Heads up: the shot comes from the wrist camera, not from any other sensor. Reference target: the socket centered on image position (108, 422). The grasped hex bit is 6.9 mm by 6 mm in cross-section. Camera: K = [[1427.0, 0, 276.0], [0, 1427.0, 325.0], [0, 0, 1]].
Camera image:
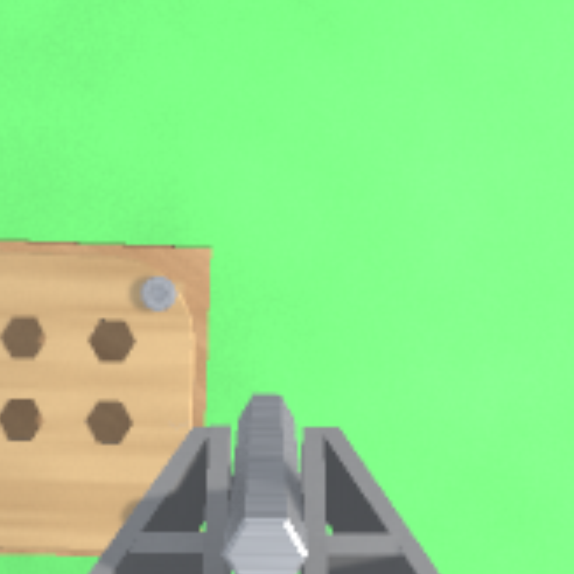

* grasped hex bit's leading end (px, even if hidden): [266, 417]
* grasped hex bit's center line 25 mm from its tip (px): [266, 458]
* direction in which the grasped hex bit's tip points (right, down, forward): [-0.01, -0.11, 0.99]
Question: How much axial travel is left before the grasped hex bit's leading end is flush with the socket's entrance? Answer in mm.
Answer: Can't tell exactly when looking along the axis: roughly 26 to 49 mm. A side view would settle it.
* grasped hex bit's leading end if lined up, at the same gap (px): [87, 438]
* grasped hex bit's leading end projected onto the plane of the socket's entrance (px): [258, 405]
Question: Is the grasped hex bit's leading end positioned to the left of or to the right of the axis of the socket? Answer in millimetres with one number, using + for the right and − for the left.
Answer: 22.0
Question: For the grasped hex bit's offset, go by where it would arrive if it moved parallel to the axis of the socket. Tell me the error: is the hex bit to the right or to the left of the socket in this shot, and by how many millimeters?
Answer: To the right, 22.0 millimeters
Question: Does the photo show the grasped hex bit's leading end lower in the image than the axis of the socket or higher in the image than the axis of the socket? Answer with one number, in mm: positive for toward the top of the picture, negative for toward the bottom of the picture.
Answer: 2.4
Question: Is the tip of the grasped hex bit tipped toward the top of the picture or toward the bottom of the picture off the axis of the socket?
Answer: up
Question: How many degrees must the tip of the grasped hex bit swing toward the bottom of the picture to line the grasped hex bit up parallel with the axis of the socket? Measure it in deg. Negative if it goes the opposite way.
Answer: 7
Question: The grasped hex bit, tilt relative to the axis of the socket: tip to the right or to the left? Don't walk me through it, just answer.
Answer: right
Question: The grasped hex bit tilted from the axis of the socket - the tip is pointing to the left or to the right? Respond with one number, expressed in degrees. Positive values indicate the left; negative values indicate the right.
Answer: -2
